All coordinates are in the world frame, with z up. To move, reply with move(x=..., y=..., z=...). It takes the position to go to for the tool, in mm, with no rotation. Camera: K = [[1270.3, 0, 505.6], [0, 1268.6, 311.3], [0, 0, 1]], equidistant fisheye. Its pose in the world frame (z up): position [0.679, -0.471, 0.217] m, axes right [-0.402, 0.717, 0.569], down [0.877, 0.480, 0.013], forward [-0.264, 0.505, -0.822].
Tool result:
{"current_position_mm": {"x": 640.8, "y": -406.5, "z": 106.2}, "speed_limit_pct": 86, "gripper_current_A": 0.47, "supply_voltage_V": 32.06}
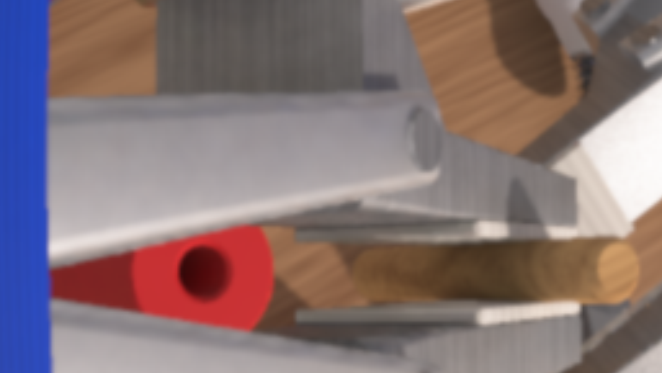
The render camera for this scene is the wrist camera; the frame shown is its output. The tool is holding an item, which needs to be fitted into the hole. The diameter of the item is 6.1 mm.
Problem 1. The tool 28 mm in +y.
move(x=640.8, y=-378.5, z=106.2)
